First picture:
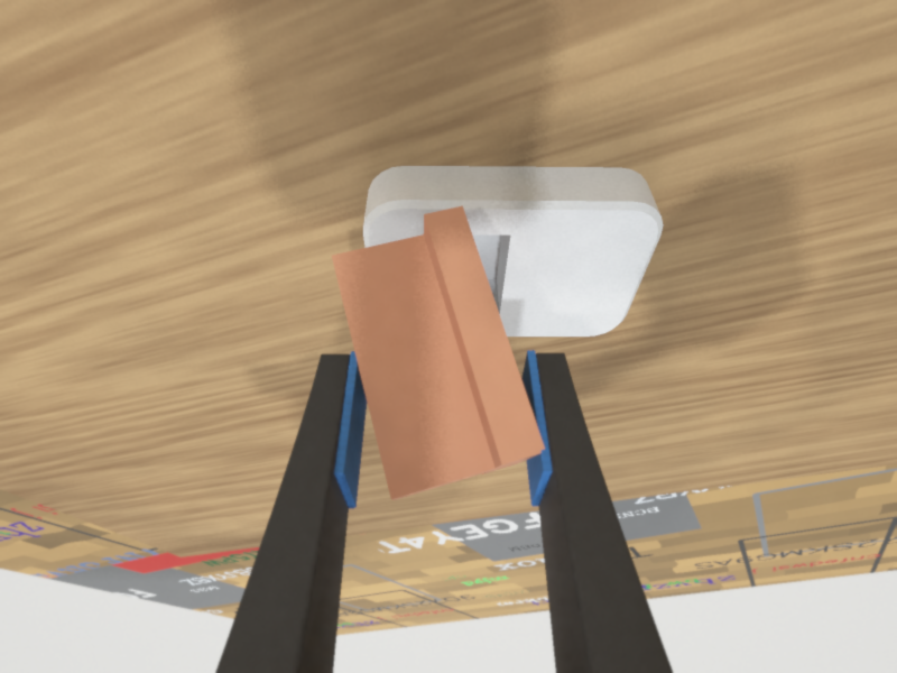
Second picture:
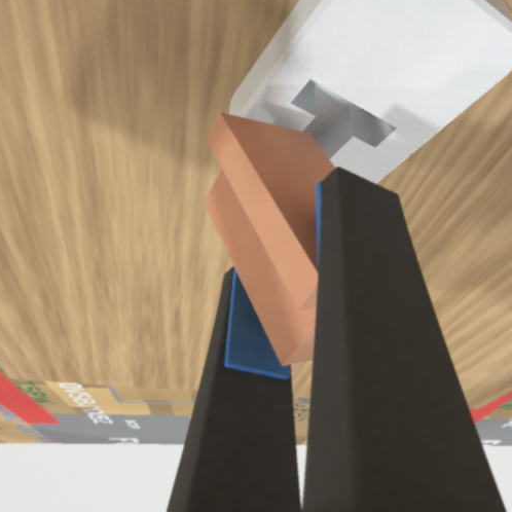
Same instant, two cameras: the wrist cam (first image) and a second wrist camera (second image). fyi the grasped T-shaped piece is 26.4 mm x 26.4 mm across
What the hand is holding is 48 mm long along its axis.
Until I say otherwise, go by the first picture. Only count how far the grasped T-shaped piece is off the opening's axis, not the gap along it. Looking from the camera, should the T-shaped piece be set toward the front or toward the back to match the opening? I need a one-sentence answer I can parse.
It should be set toward the back.
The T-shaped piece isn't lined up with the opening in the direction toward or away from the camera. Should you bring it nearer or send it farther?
Farther
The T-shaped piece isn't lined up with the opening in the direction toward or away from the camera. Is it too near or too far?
Too near
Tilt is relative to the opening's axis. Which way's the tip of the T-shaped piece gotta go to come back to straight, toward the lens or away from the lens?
Away
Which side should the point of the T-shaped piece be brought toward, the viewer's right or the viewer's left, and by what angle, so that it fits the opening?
The viewer's right, 17°
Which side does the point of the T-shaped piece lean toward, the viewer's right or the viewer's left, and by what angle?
The viewer's left, 17°
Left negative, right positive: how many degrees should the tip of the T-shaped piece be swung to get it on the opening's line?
17°
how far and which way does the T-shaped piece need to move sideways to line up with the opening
12 mm right
